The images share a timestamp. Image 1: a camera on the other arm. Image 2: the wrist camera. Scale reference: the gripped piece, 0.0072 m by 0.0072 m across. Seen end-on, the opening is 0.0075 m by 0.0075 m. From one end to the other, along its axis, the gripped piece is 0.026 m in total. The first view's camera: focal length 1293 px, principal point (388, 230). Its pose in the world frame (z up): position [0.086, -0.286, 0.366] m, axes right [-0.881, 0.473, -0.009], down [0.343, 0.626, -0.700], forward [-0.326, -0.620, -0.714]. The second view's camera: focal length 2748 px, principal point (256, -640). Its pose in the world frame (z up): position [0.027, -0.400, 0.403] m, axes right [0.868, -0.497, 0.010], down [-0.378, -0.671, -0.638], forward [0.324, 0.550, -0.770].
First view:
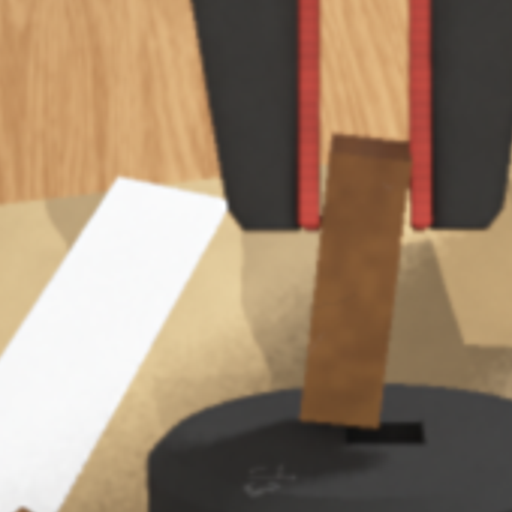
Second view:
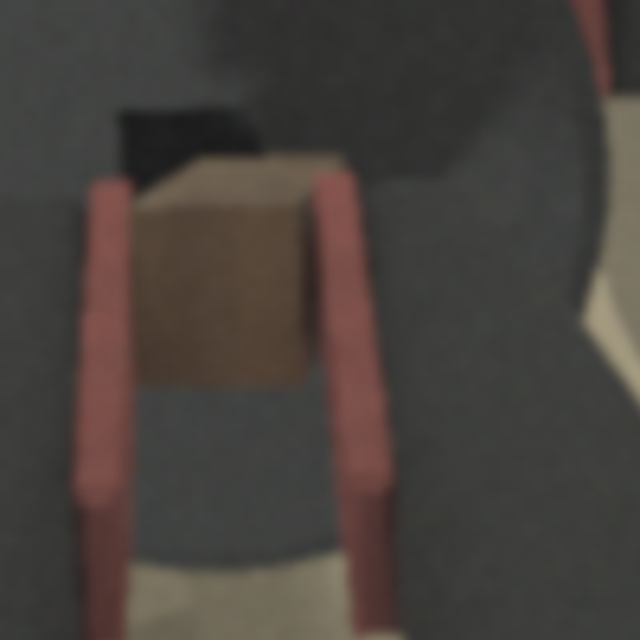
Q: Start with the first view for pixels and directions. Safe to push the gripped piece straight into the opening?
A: Not yet. Tilt the gripped piece's back end 7° to the left and 11° away from the viewer, pivoting on its tip. Move the gripped piece 4.1 mm to the right and 2.3 mm toward the viewer. Then slide it straight in.
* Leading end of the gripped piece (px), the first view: (340, 406)
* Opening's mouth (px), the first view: (384, 432)
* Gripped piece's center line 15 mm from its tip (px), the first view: (357, 258)
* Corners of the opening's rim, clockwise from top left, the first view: (344, 422), (422, 421), (426, 443), (342, 444)
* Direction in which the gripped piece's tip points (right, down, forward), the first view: [-0.12, 0.94, 0.31]
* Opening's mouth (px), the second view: (191, 180)
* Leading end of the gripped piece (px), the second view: (274, 232)
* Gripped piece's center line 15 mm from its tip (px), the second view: (242, 266)
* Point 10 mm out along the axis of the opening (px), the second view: (191, 238)
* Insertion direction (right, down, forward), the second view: [-0.02, 0.02, 1.00]
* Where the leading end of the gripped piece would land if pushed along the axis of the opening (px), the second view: (273, 221)
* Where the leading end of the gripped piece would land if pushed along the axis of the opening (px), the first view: (340, 426)
